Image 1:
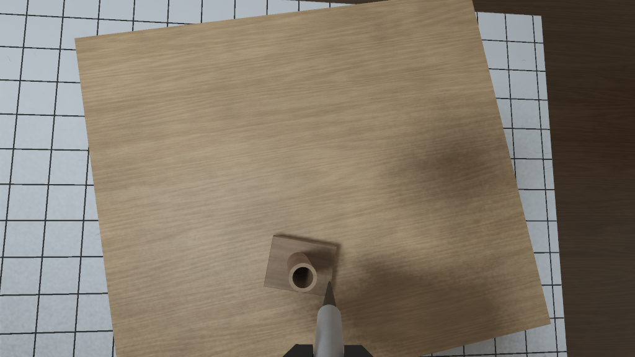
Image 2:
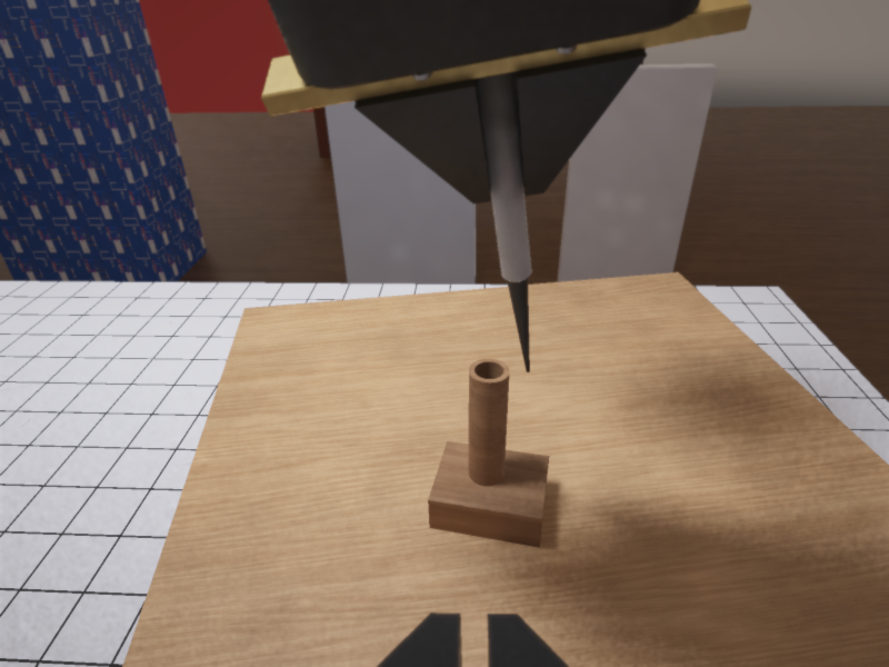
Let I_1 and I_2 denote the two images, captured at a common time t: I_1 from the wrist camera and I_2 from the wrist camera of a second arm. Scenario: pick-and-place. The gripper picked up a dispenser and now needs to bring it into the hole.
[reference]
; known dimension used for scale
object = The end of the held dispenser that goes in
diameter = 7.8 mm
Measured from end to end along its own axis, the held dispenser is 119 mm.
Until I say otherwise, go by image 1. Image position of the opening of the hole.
[302, 277]
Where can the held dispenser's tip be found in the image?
[329, 282]
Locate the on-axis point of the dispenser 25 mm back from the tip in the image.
[329, 297]
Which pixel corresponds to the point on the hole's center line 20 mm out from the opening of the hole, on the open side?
[305, 284]
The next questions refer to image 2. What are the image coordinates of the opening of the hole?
[489, 370]
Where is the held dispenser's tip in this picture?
[528, 371]
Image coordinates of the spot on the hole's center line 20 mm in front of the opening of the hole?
[490, 328]
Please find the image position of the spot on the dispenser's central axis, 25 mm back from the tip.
[522, 322]
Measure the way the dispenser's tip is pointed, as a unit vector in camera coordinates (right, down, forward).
[0.18, 0.77, 0.61]
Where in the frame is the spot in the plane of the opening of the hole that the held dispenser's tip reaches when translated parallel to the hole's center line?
[527, 374]
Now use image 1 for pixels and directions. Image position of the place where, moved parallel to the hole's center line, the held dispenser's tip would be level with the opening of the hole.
[329, 281]
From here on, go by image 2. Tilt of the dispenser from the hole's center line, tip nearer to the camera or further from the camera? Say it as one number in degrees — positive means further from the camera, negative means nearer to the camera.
7
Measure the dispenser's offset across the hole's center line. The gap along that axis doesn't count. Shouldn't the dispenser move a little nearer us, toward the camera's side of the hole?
No
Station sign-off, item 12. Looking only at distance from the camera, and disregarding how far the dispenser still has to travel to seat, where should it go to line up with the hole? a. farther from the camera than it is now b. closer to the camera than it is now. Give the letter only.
a
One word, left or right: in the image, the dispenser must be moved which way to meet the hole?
left
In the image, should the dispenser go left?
Yes
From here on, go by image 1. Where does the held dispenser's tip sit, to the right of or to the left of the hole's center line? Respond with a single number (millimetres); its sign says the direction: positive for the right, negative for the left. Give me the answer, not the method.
15.6
